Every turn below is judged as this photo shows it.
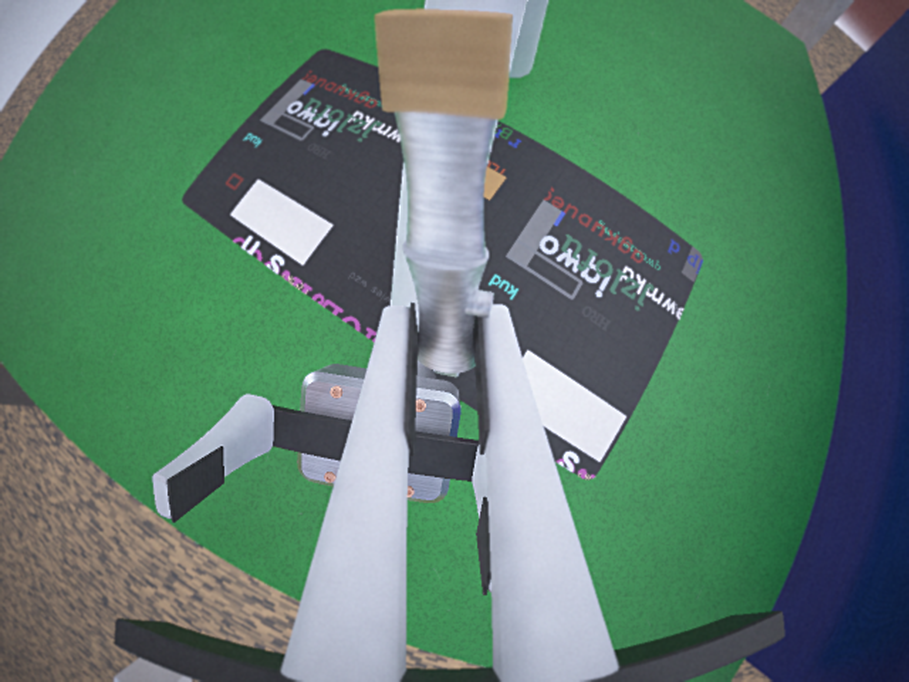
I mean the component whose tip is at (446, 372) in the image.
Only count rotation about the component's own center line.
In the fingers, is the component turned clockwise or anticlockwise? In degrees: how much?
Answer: clockwise, 14°
